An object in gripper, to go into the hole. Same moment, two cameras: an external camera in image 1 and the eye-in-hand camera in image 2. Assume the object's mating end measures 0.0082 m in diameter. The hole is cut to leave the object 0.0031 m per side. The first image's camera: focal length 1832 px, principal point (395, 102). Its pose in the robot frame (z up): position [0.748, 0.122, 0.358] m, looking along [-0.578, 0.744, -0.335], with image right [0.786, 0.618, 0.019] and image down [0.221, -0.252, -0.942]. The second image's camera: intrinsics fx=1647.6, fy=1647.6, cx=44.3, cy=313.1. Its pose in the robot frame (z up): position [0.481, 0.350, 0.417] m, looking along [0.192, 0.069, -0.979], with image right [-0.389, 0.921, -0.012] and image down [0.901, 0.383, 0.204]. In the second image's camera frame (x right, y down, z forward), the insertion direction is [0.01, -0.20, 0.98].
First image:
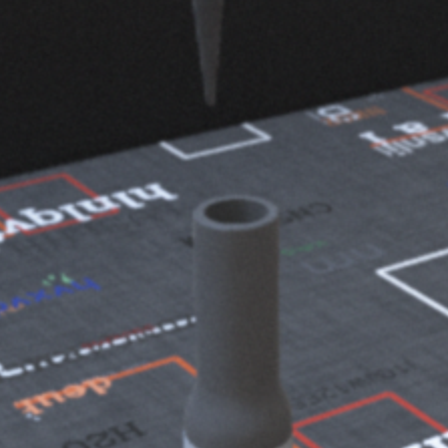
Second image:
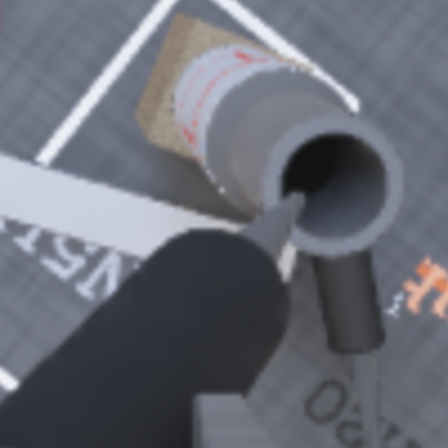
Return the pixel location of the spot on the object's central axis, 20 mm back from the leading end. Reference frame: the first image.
(208, 26)
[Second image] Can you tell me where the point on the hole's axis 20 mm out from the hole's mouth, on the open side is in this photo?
(360, 208)
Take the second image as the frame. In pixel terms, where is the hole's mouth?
(333, 186)
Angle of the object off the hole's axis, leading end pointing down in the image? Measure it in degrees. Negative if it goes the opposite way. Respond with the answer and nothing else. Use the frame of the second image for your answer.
-7
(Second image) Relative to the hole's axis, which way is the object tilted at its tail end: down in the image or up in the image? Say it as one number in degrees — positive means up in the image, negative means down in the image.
-7
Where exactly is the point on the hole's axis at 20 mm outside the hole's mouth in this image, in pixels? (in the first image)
(235, 126)
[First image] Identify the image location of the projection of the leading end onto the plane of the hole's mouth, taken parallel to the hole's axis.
(212, 225)
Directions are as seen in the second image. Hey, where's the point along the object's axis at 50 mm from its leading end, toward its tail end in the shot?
(186, 335)
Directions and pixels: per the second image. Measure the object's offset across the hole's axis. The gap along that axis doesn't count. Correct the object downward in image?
Yes
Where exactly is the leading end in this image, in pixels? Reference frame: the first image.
(210, 102)
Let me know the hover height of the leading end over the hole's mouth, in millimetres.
28.1 mm
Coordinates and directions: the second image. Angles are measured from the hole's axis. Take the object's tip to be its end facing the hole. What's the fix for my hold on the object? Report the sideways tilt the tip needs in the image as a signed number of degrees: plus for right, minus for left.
-19°
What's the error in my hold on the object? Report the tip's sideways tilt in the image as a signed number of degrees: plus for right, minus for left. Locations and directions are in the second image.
19°
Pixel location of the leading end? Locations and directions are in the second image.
(297, 198)
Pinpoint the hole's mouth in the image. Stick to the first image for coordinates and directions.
(236, 211)
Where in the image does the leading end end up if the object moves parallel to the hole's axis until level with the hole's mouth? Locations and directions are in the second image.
(268, 169)
